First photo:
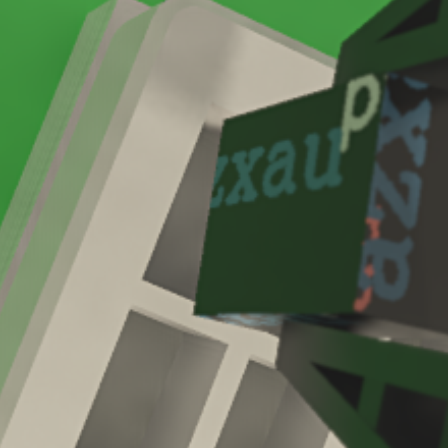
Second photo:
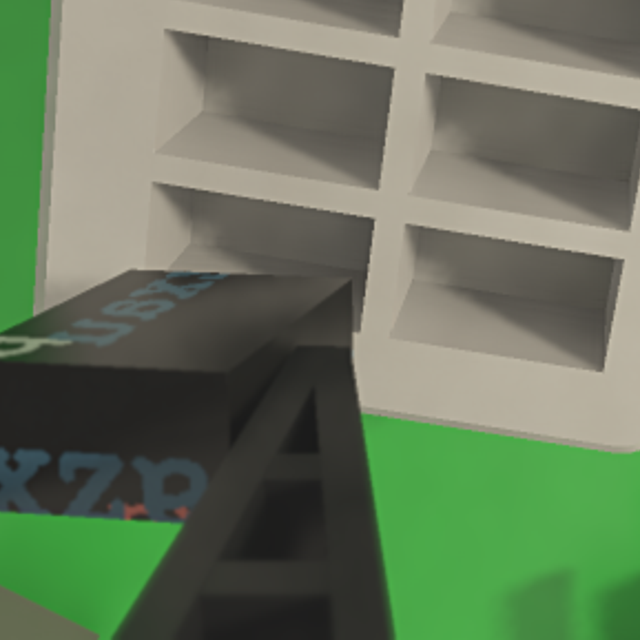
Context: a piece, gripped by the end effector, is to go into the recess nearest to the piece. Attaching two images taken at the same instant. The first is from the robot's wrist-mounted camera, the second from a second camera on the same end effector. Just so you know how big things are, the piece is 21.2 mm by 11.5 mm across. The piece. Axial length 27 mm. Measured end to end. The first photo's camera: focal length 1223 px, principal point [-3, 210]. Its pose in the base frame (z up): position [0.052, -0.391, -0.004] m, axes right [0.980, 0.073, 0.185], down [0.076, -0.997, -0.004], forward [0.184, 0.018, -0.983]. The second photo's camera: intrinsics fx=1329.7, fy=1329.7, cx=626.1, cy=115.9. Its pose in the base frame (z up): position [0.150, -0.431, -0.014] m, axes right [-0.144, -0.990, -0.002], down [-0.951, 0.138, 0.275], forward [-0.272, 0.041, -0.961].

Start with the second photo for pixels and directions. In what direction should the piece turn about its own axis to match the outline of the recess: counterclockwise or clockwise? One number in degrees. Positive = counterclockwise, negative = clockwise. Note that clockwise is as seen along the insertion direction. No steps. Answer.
-10
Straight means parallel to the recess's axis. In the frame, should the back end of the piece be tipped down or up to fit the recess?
down
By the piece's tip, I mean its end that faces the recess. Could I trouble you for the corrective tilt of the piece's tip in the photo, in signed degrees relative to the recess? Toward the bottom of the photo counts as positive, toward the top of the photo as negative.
-9°
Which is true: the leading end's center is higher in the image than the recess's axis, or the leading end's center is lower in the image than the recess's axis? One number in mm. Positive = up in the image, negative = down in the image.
-1.7
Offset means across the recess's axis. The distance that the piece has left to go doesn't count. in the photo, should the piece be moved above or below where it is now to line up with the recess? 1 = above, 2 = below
1
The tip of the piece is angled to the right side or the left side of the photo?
It is angled to the right side.
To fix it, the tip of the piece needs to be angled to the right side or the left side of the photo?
It needs to be angled to the left side.
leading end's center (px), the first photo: [254, 228]
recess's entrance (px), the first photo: [224, 211]
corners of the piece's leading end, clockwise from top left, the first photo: [223, 119], [313, 145], [285, 336], [192, 315]
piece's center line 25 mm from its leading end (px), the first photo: [411, 206]
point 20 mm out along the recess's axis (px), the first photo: [296, 210]
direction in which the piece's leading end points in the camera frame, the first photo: [-0.35, 0.09, 0.93]
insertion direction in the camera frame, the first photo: [-0.18, 0.00, 0.98]
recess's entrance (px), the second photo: [257, 258]
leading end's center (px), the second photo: [242, 334]
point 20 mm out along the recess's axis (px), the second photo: [196, 345]
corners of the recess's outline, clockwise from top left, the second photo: [151, 181], [375, 218], [360, 333], [142, 298]
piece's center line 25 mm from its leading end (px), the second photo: [103, 432]
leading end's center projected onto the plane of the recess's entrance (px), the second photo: [280, 274]
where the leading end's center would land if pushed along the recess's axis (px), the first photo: [207, 227]
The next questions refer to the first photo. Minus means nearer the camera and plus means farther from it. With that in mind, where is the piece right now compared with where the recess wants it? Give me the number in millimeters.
-2.2 mm
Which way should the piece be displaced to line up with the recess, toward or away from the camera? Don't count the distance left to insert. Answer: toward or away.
away
